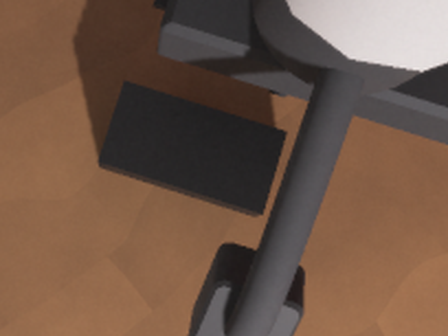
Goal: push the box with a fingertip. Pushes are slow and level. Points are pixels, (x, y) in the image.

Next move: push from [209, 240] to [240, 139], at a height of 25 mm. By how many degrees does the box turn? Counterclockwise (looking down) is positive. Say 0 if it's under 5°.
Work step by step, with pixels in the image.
In the image, it goes mostly up.
The center of mass is at [190, 150].
The push's line passes right of the center of mass.
Pushing up, right of the center of mass, turns it counterclockwise.
Answer: 42
